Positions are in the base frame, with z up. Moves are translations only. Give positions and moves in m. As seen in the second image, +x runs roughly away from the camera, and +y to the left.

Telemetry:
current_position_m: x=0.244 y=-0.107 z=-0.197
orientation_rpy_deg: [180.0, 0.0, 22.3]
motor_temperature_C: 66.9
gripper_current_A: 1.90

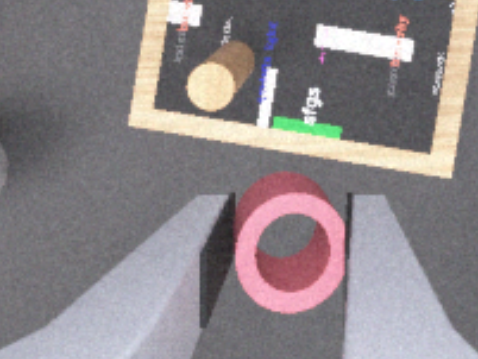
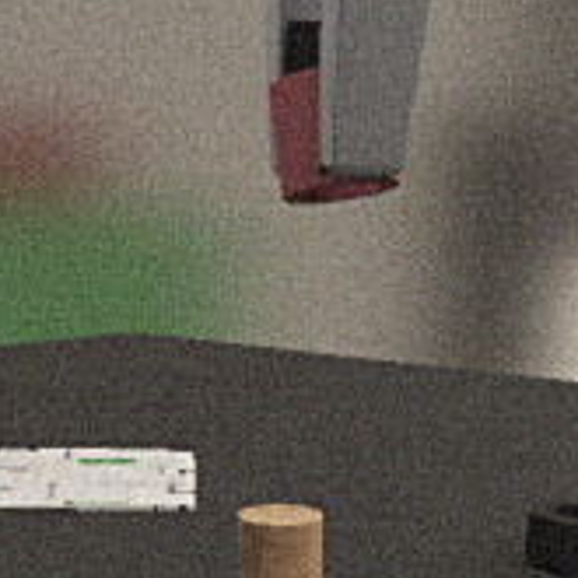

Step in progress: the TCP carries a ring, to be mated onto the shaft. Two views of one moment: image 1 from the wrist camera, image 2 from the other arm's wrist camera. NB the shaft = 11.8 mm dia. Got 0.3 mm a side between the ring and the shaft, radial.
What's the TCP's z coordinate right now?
-0.197 m
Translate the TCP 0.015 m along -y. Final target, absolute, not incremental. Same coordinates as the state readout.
x=0.244 y=-0.122 z=-0.197
